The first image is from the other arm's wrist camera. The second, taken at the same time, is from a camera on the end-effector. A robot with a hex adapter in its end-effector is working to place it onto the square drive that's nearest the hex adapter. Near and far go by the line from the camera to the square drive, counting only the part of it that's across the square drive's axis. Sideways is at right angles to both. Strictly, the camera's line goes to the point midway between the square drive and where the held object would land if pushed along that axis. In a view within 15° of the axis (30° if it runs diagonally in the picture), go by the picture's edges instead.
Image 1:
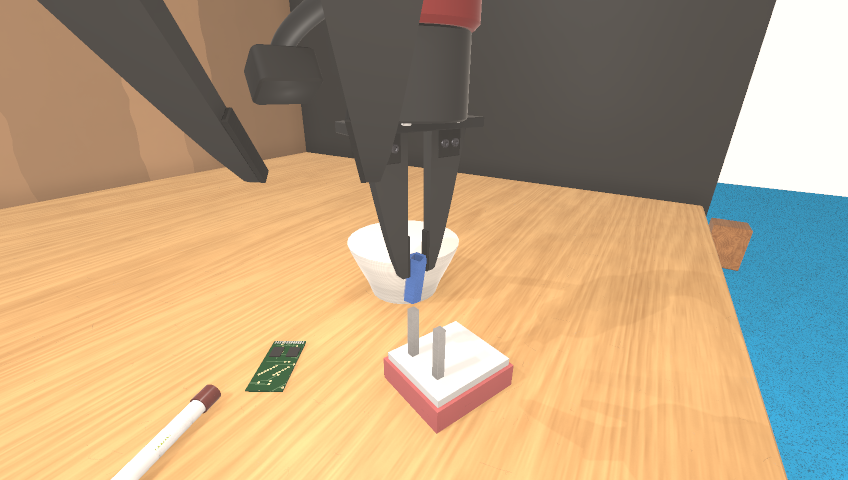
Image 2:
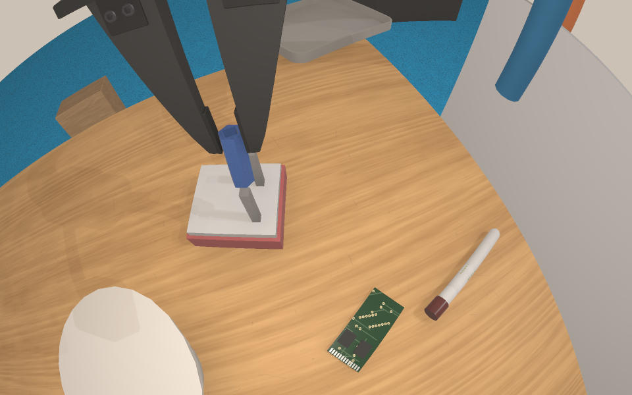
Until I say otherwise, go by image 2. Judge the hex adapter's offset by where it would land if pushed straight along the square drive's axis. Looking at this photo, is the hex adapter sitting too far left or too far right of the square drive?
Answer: It's sitting too far right.
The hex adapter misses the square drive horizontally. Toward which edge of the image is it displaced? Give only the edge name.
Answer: right
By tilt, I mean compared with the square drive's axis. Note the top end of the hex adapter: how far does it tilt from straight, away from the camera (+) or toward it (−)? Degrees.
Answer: 9.6°
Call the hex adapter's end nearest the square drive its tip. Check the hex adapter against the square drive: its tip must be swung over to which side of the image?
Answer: Right
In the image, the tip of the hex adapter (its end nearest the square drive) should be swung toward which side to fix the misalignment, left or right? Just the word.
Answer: right
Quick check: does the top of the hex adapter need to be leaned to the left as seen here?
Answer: Yes.
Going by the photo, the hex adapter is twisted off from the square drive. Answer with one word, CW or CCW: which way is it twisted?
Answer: CCW
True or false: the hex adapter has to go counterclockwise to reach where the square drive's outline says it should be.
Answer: False.
